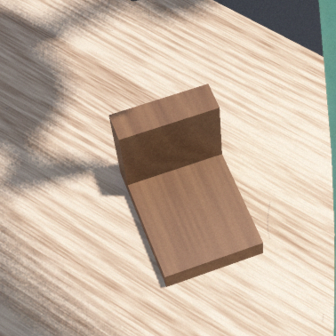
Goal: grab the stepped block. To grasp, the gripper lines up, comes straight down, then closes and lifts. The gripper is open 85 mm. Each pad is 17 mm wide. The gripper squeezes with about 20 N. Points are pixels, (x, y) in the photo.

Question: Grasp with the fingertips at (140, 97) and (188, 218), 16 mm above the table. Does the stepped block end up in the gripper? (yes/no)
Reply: yes
